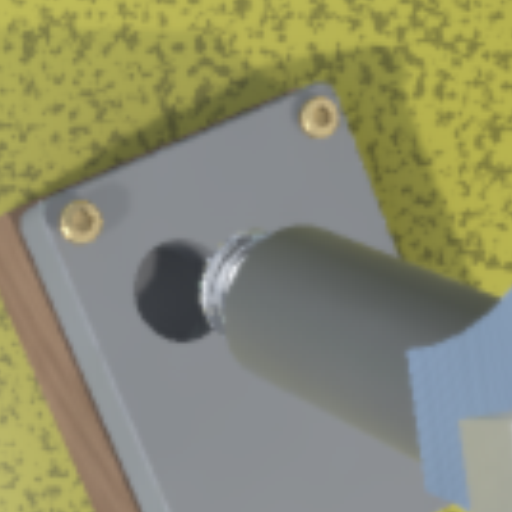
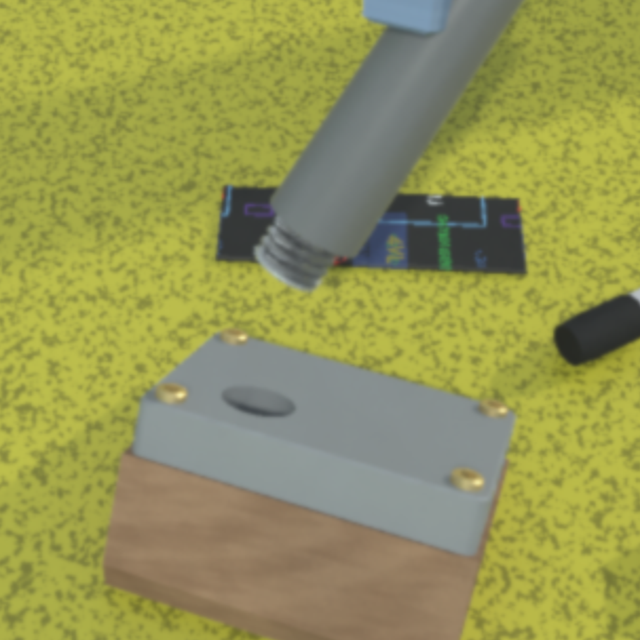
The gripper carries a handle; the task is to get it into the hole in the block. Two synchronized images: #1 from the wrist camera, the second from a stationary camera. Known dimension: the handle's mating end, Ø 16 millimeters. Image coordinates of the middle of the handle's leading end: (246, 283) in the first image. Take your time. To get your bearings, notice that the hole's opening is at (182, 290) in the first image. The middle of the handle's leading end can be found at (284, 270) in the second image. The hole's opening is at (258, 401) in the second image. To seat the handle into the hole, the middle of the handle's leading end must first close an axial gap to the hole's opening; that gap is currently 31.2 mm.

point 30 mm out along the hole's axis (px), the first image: (259, 272)
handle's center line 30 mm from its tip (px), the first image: (378, 343)
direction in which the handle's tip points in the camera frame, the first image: [-0.45, -0.35, 0.82]
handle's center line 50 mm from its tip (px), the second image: (416, 71)
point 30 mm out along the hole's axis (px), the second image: (284, 271)
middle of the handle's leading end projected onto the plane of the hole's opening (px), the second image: (257, 406)
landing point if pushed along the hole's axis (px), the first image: (167, 301)

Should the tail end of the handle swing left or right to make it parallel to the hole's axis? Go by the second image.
left

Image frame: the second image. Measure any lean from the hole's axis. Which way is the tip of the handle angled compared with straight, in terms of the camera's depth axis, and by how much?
Away from the camera, 3°

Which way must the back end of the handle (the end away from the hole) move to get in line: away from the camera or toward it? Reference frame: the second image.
Away from the camera

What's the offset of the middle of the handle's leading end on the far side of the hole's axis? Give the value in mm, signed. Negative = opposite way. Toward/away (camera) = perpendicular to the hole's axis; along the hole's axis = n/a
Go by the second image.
-3

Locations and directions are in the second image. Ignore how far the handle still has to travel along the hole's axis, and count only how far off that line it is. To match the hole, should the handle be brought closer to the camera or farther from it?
Farther
